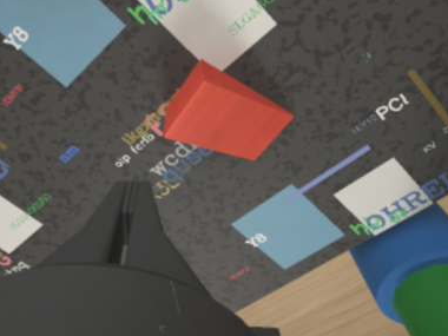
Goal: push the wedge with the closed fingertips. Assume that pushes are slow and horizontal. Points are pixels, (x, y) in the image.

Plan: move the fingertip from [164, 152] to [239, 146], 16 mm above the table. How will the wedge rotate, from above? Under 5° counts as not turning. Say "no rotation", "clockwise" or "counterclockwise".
counterclockwise
